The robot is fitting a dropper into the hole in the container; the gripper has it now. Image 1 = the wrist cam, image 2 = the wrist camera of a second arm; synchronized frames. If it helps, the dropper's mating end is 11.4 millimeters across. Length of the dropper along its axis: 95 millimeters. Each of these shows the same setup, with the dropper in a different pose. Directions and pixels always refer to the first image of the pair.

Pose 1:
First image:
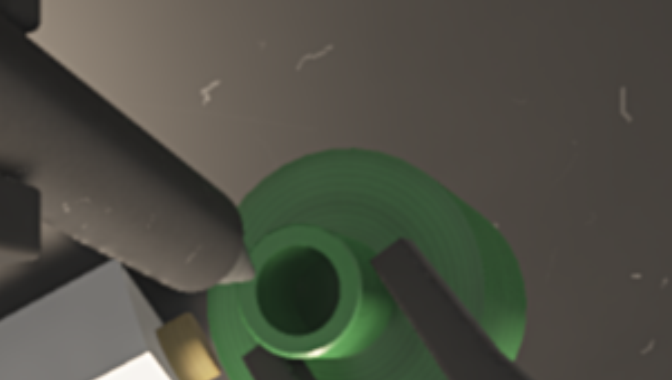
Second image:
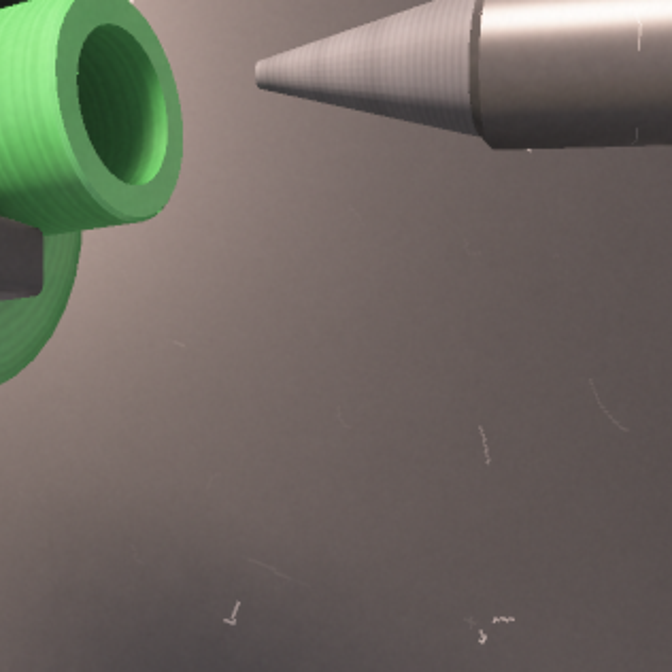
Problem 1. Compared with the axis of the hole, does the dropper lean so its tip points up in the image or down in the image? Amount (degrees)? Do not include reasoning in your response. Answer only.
8 degrees down

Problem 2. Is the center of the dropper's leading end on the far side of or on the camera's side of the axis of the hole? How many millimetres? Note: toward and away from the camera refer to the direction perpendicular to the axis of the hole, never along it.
4 mm to the far side

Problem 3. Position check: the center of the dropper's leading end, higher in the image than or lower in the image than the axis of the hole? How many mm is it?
1 mm higher

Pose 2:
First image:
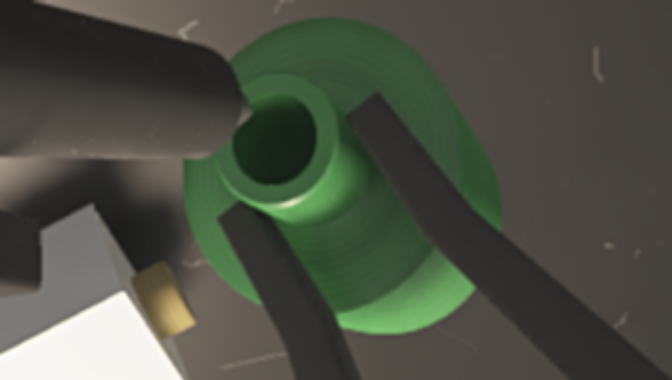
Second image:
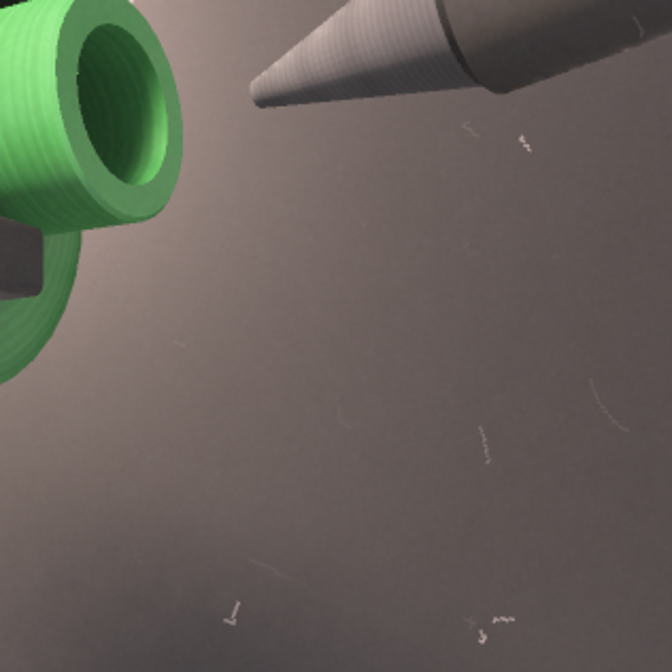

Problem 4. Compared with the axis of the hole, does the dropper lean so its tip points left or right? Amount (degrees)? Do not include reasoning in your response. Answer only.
0 degrees

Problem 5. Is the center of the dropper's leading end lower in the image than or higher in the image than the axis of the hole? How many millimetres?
2 mm higher

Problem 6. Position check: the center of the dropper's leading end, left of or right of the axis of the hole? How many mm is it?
0 mm

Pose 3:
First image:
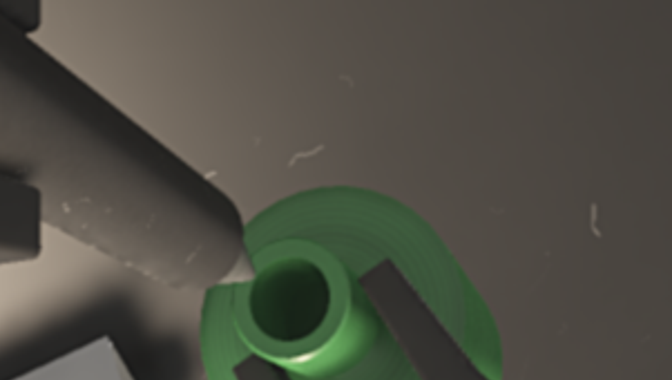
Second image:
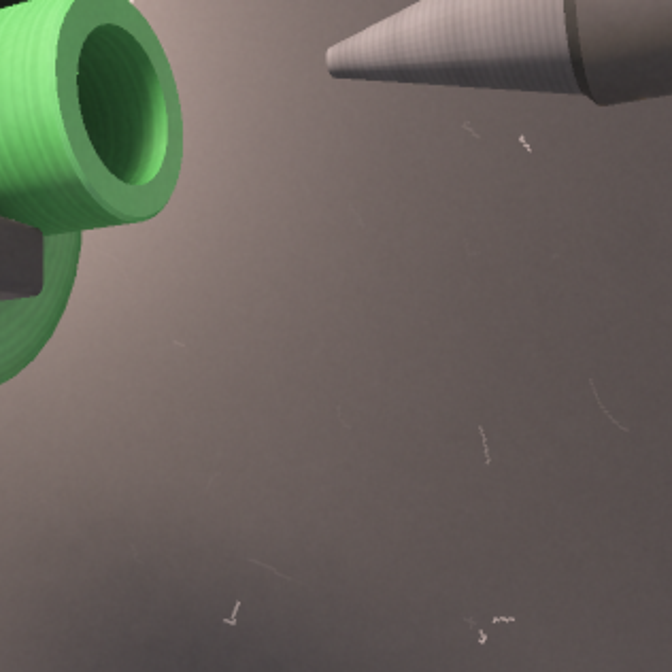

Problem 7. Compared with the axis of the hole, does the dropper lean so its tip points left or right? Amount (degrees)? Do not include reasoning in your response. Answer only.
0 degrees

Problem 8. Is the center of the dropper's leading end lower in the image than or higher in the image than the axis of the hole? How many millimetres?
0 mm

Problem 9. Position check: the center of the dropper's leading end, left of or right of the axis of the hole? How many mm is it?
0 mm

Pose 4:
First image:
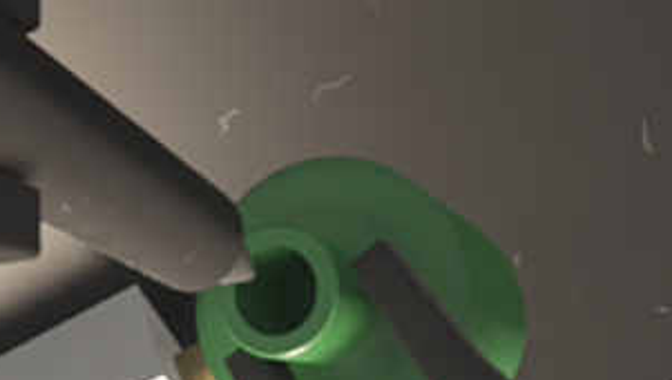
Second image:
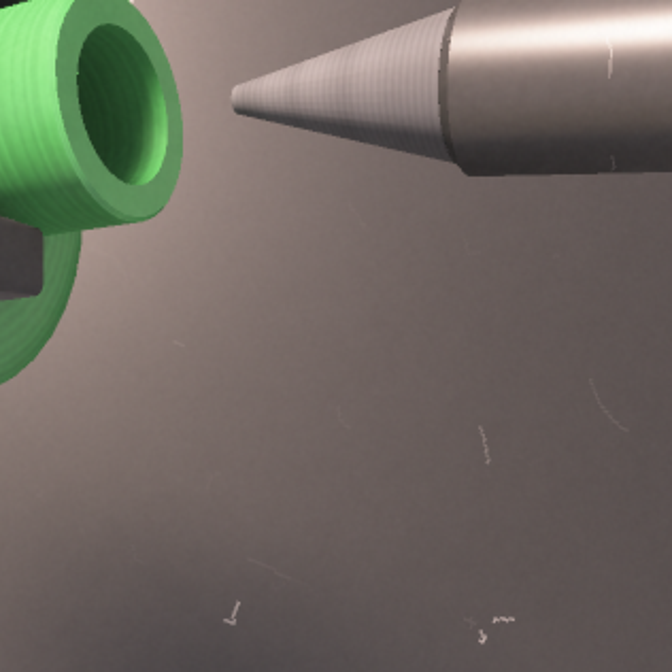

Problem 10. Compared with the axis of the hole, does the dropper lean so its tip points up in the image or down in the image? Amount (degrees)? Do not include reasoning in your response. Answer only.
6 degrees down

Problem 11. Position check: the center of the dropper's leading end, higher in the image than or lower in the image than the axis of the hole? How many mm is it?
1 mm higher
